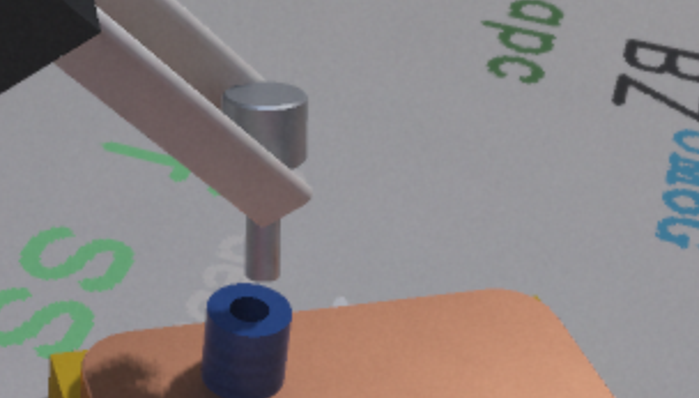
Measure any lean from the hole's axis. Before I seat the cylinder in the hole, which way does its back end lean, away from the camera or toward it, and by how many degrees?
Away from the camera, by 12.4 degrees.

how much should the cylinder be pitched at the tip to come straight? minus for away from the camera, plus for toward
-12.4°

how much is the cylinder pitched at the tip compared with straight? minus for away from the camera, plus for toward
+12.4°

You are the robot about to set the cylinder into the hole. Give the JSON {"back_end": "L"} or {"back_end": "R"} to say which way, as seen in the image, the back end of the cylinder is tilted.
{"back_end": "L"}

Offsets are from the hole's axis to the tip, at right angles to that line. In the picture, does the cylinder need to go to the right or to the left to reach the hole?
It needs to go to the left.

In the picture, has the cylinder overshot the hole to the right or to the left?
It has overshot to the right.

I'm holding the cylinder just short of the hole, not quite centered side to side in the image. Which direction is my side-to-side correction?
Leftward.
